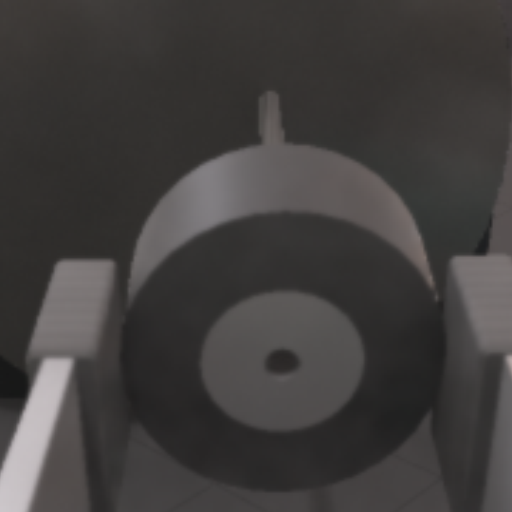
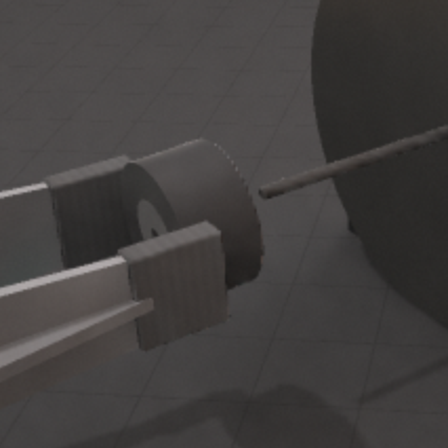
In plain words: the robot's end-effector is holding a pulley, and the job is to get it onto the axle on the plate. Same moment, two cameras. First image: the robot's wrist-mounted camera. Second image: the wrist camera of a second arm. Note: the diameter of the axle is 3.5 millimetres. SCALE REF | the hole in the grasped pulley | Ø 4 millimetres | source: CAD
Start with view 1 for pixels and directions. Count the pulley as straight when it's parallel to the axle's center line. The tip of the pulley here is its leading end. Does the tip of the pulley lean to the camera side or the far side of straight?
It leans to the camera side, by 2°.
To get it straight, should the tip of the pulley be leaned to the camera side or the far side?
Lean it 2° to the far side.
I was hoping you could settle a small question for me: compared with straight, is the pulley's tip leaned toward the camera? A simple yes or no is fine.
Yes
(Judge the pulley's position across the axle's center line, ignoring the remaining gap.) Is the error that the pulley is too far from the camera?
Yes
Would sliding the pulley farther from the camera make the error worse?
Yes
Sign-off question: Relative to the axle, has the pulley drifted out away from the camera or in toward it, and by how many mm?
Out away from the camera, 1.3 mm
